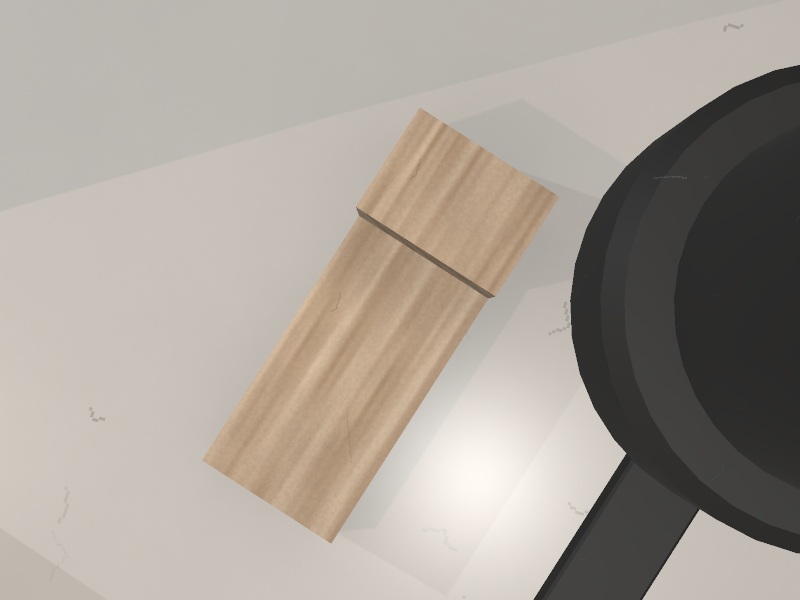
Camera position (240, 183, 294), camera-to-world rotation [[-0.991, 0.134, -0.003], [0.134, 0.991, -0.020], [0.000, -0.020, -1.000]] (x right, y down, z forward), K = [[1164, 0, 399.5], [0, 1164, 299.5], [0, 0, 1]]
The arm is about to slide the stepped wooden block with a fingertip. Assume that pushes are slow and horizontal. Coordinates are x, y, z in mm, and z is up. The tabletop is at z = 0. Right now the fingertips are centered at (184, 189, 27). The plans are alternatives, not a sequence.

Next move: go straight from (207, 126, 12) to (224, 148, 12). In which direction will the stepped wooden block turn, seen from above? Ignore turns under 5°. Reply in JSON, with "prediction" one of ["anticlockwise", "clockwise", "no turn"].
{"prediction": "no turn"}

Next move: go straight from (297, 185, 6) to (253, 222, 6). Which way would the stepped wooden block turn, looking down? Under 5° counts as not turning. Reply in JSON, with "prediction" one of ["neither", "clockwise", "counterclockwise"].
{"prediction": "counterclockwise"}

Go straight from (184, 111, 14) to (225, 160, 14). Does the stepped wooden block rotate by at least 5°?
No

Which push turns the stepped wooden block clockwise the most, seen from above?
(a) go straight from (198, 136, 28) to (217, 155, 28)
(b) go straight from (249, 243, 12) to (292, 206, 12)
(b)

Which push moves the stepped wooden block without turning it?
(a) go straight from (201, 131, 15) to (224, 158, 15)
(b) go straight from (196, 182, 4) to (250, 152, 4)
(a)

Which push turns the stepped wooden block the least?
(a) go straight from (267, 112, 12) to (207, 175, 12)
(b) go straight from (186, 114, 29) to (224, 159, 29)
(b)

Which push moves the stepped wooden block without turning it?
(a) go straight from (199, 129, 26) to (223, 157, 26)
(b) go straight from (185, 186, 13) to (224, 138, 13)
(a)

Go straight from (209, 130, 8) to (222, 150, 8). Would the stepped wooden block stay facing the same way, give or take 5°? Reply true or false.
true
